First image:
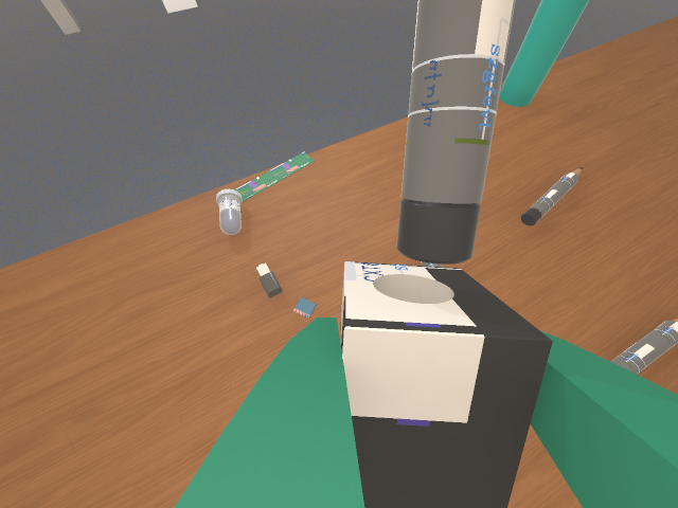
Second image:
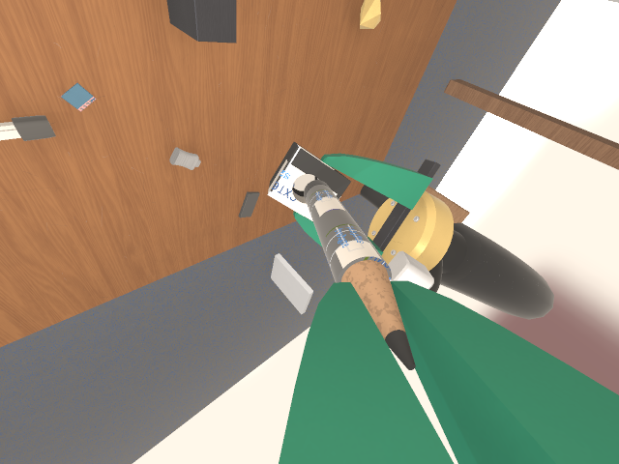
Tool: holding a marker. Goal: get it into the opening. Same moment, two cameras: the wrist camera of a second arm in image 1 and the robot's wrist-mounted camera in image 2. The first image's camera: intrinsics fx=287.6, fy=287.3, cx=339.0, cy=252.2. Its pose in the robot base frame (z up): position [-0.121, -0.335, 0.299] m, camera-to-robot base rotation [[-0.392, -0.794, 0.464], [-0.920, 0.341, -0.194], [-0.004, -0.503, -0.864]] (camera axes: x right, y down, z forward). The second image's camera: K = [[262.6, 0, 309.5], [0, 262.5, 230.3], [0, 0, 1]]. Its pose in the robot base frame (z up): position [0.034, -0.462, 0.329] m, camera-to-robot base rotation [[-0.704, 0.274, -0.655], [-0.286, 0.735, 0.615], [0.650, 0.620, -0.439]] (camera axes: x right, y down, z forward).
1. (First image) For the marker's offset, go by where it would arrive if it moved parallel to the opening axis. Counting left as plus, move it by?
4.0 mm

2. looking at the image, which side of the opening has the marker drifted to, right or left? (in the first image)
right

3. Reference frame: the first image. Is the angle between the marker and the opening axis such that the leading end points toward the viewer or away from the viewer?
Away

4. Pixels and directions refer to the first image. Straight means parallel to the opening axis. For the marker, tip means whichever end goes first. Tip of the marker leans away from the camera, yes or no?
Yes

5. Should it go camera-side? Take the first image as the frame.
No.
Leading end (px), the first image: (432, 253)
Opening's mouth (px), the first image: (412, 287)
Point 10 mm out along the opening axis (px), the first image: (416, 252)
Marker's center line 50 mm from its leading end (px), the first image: (462, 21)
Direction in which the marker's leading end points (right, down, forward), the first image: [-0.03, 0.96, 0.29]
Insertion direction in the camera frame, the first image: [-0.06, 0.97, 0.25]
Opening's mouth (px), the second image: (307, 189)
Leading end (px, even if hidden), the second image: (316, 192)
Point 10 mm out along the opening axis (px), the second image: (308, 192)
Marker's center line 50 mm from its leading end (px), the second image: (330, 218)
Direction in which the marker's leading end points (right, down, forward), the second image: [-0.12, -0.40, 0.91]
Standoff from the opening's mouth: 11.1 mm
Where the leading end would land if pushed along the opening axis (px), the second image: (314, 189)
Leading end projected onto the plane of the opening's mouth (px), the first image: (427, 294)
